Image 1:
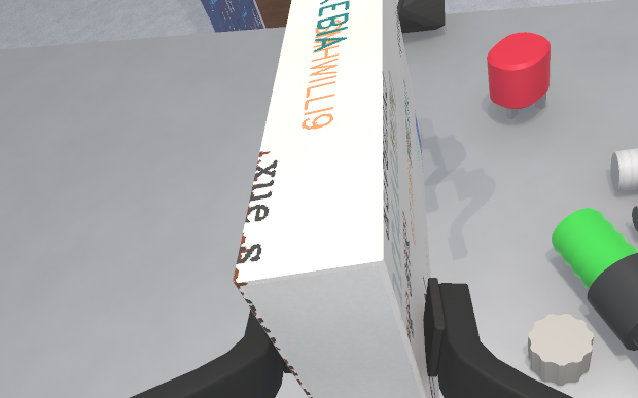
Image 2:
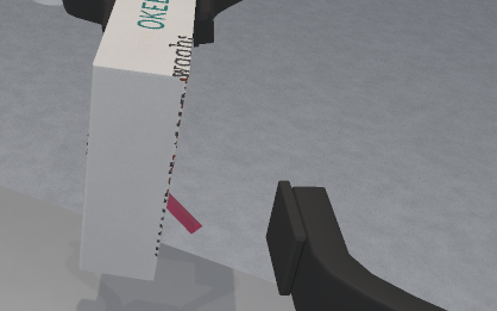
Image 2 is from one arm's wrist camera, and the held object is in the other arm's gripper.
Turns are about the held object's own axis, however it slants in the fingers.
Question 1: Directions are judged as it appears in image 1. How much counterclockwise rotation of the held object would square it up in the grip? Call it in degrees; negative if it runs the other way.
-15
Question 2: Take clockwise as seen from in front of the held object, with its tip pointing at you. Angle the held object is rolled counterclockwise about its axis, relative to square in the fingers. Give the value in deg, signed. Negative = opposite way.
-15
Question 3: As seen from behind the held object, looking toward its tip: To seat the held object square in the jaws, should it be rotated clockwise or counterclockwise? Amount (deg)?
Clockwise, 15°
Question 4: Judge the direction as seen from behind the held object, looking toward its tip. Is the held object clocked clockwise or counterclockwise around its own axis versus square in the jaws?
Counterclockwise
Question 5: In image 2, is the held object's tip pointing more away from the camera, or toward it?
Toward
